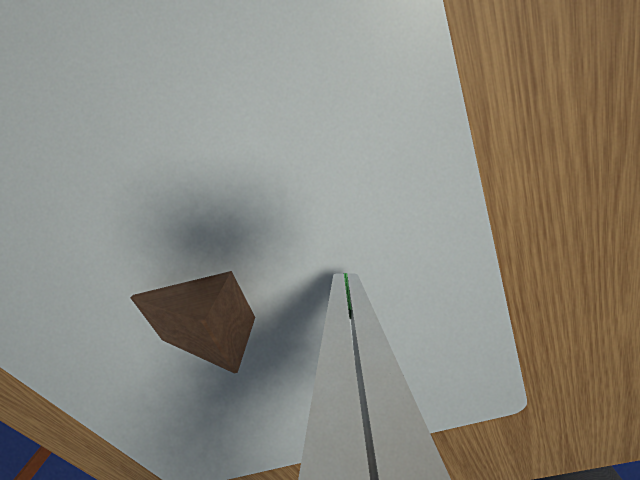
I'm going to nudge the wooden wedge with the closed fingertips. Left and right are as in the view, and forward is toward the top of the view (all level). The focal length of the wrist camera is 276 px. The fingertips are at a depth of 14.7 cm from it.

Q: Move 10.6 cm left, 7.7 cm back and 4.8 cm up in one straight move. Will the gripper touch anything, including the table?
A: Yes
